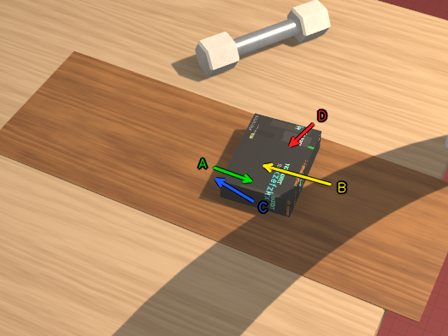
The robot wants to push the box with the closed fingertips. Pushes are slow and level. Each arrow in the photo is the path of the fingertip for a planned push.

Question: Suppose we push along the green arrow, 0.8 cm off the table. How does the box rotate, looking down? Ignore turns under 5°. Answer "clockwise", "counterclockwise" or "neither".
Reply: counterclockwise
